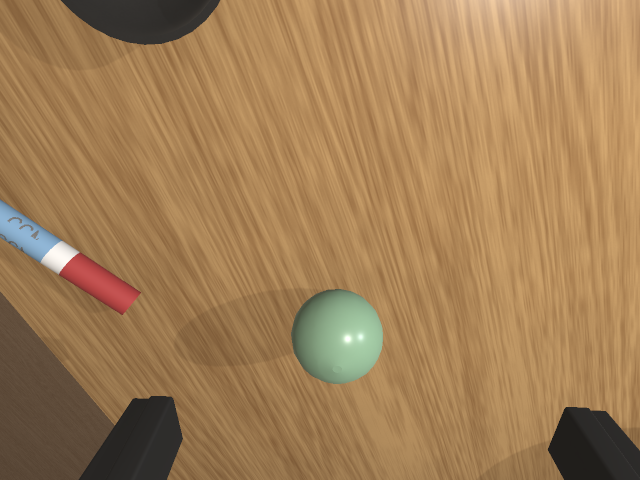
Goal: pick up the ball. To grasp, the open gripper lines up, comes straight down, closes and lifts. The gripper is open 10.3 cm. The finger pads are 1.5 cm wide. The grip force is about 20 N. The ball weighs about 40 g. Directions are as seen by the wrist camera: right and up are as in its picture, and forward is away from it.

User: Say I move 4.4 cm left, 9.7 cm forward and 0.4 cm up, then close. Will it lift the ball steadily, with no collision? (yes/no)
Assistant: no

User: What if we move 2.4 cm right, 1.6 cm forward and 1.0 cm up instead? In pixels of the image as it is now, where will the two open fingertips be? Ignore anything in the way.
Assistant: [271, 362] and [598, 370]

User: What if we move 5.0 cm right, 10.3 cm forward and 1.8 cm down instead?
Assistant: [338, 361] and [527, 366]
